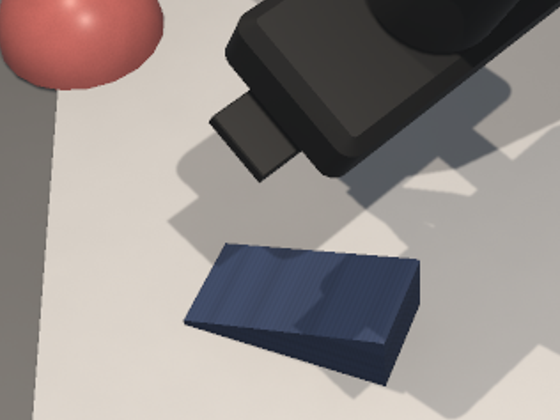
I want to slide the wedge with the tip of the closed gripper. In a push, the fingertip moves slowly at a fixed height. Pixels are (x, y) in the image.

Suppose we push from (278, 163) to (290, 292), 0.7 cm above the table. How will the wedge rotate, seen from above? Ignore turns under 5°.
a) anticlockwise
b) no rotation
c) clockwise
a
